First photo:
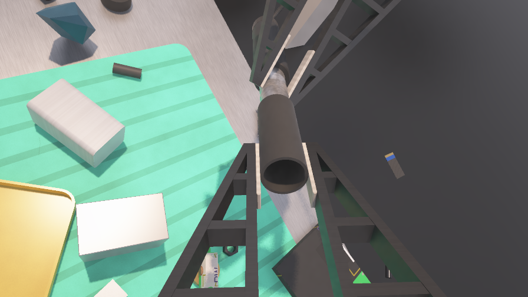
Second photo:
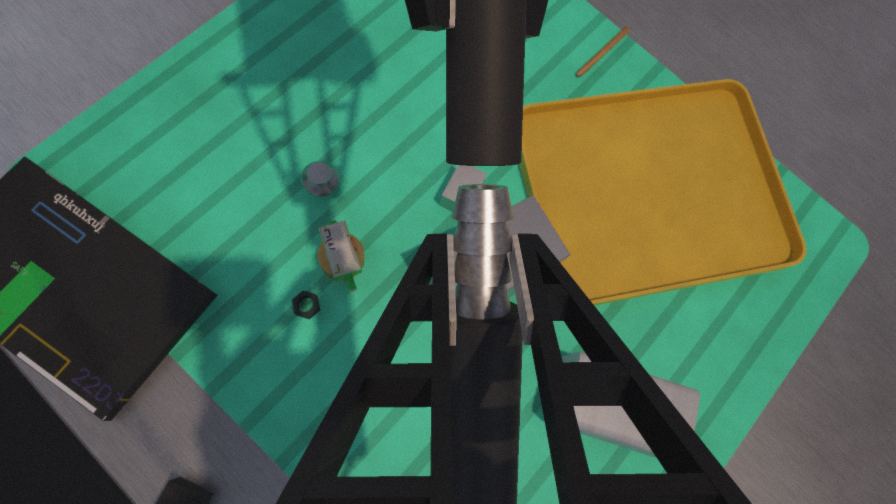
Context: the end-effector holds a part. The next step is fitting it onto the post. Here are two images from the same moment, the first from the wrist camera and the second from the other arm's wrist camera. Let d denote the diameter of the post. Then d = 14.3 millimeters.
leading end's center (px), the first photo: [275, 110]
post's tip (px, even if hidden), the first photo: [275, 104]
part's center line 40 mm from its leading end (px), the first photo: [282, 163]
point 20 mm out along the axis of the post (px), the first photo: [278, 127]
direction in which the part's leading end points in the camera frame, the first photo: [-0.03, -0.58, 0.81]
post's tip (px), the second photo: [483, 186]
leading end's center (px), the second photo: [483, 162]
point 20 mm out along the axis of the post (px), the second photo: [484, 95]
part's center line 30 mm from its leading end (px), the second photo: [485, 20]
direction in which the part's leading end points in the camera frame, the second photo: [0.00, 0.97, 0.24]
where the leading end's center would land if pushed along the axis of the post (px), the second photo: [483, 186]
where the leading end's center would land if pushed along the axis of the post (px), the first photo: [275, 104]
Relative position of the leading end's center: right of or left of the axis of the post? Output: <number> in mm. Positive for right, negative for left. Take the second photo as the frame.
0
